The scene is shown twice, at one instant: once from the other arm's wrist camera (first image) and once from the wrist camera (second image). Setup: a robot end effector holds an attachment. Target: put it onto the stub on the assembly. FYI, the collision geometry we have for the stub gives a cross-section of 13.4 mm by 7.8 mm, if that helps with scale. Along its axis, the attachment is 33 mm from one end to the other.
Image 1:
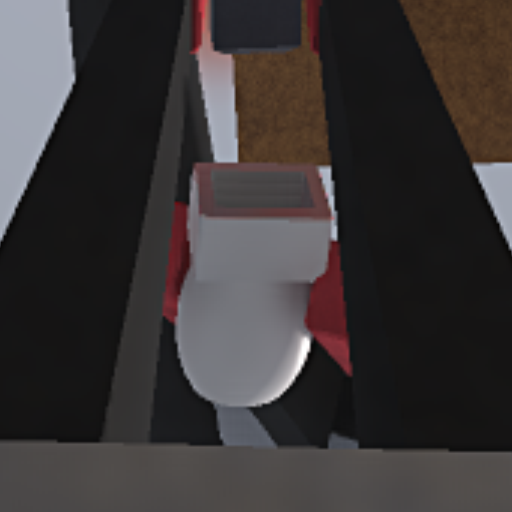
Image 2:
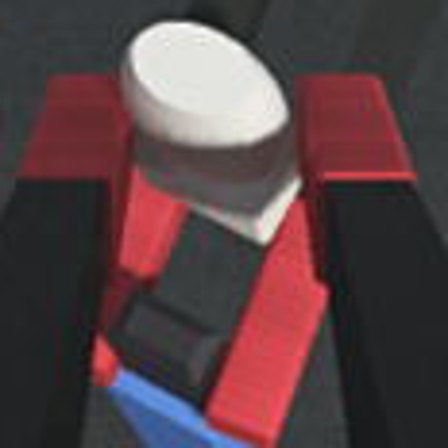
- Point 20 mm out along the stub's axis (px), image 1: [252, 158]
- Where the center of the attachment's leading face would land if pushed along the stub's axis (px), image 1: [262, 121]
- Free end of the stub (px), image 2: [162, 333]
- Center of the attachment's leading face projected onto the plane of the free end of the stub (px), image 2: [230, 193]
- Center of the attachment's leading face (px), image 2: [227, 169]
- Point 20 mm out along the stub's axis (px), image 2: [149, 301]
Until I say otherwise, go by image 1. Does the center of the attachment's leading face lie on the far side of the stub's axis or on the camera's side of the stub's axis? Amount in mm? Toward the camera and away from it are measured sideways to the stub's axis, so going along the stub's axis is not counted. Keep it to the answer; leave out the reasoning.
Camera's side, 20.3 mm
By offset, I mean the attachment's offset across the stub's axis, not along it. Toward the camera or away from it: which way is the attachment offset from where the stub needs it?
Toward
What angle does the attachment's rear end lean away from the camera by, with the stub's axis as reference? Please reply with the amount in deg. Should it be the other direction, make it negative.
-1.0
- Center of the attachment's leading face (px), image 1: [261, 188]
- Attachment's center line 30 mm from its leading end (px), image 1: [240, 364]
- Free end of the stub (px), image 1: [253, 46]
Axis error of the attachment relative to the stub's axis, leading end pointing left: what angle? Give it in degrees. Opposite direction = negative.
-5.2
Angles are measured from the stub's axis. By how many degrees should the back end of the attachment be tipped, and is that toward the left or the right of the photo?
5.2°, toward the right.
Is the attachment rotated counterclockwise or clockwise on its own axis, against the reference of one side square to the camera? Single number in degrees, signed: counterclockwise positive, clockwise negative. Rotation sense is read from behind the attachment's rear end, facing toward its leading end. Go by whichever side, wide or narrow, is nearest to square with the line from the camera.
-12.2
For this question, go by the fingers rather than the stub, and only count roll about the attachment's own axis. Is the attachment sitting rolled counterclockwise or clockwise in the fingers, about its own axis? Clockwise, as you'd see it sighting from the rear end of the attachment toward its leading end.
Clockwise
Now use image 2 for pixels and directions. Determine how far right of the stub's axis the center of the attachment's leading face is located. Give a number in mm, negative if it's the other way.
8.7
